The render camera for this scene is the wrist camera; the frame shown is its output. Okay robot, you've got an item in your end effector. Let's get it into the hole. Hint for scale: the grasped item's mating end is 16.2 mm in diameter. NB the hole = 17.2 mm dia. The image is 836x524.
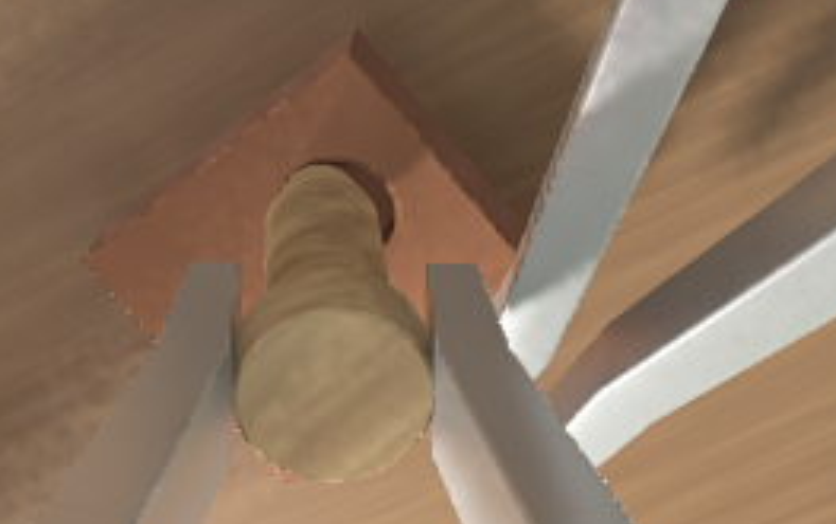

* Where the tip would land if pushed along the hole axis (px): (320, 195)
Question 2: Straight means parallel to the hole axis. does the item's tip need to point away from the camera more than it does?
yes
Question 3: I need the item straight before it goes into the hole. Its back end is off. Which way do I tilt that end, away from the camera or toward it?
Toward the camera.
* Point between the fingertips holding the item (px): (332, 315)
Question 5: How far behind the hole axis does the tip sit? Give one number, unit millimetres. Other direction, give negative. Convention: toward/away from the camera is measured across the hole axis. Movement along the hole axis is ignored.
-2.7
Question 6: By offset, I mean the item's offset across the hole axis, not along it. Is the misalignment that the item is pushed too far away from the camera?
No
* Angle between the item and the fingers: 2°
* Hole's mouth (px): (338, 218)
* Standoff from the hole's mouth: 1.1 mm
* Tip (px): (319, 198)
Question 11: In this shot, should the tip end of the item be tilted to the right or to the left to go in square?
It should be tilted to the right.
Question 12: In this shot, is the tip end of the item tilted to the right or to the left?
It's tilted to the left.
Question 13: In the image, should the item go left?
No
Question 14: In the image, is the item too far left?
Yes
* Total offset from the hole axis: 4.4 mm
